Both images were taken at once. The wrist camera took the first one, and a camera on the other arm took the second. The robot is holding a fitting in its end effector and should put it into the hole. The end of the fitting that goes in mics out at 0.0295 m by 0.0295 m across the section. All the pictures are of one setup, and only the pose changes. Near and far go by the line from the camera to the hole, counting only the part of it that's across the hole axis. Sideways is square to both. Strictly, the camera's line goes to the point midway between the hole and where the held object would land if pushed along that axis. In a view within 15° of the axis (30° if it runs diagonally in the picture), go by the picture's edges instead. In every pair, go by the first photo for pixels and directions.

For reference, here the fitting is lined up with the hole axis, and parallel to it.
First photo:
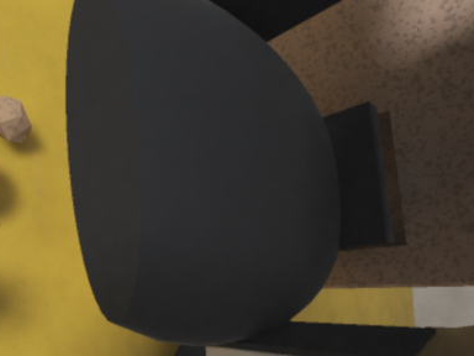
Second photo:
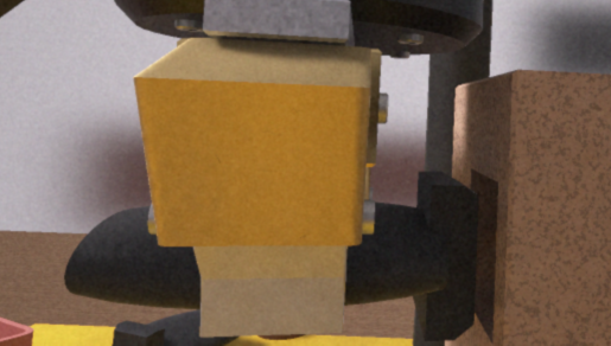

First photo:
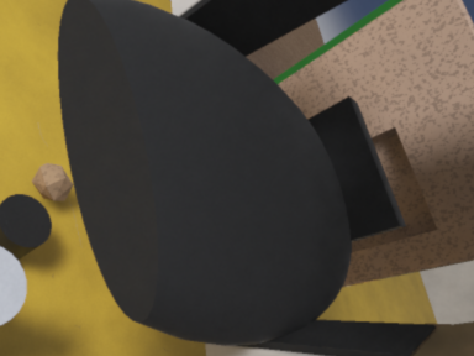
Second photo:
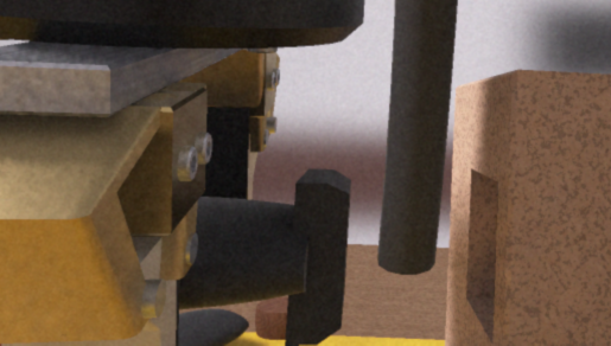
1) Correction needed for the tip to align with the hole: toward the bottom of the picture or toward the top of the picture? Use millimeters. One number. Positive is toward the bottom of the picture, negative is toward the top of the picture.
0.0

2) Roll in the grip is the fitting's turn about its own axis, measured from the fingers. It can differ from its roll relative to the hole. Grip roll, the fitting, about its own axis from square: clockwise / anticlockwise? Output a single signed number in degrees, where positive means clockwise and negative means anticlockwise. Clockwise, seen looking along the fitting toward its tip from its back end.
-11

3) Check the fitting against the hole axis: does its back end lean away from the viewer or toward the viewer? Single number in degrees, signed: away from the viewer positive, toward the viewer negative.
0

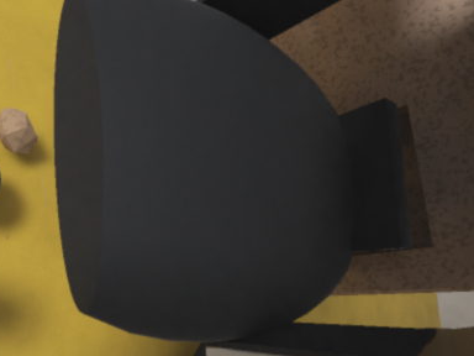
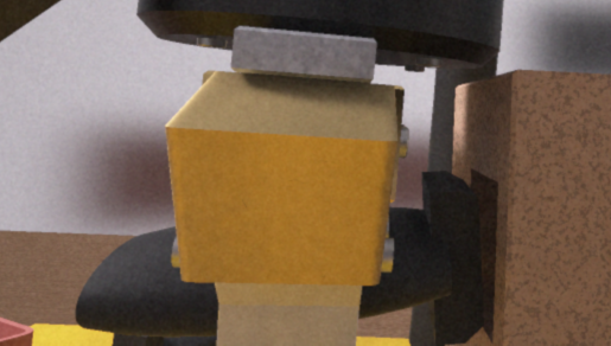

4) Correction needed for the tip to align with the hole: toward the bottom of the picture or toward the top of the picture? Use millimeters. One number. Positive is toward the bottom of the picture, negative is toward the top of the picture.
0.0

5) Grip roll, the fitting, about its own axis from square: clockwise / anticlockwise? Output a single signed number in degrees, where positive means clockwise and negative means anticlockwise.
0

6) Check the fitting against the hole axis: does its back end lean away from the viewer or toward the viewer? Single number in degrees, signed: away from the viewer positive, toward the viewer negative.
6

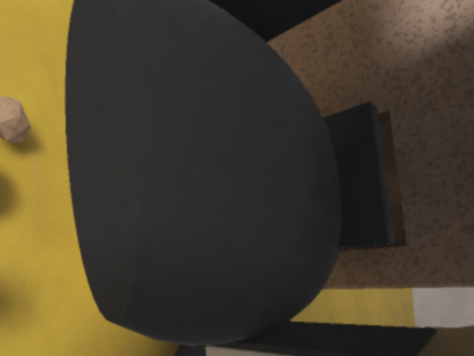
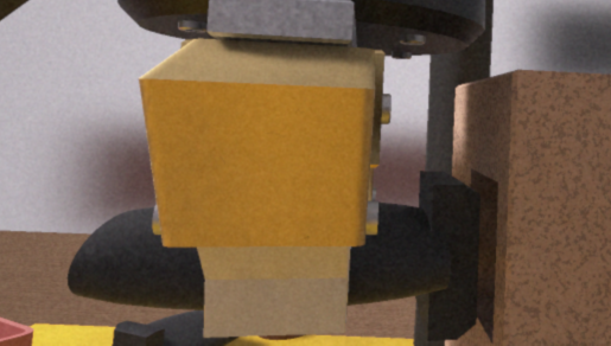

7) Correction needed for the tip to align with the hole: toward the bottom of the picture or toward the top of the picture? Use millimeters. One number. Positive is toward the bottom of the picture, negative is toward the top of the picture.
0.0

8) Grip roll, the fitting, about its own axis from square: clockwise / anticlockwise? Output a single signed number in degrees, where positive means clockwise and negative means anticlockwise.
0

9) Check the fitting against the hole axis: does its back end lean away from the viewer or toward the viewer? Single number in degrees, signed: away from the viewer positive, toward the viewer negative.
0

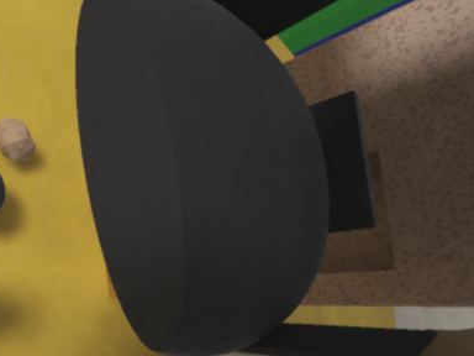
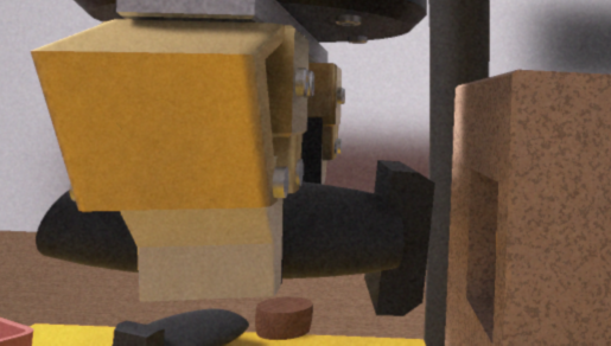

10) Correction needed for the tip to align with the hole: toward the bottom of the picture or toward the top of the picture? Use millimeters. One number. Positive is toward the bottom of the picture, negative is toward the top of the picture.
11.1

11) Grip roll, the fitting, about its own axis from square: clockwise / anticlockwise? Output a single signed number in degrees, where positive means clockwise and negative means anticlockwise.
0

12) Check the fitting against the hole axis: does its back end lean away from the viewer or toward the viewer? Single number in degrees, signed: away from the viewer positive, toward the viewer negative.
-5

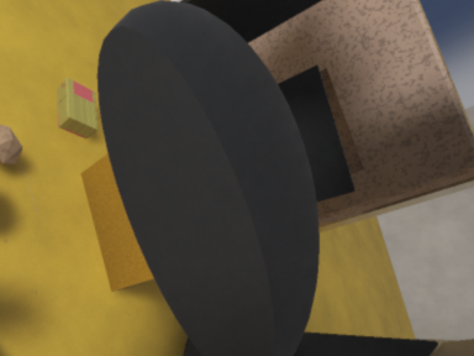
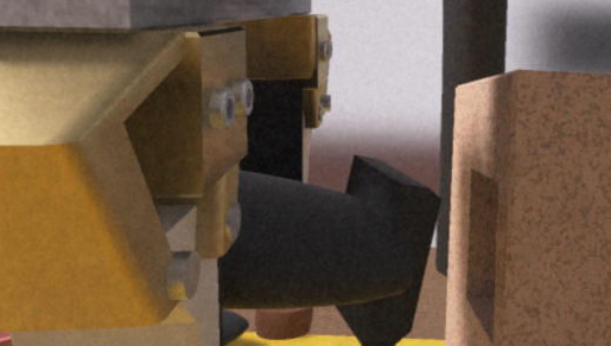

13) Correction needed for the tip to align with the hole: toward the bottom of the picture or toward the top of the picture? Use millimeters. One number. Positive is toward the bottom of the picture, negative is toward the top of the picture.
-2.6

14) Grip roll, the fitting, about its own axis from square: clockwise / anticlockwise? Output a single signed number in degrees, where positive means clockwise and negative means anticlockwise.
-8

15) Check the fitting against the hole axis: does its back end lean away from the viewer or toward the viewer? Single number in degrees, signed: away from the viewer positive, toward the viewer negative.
-19
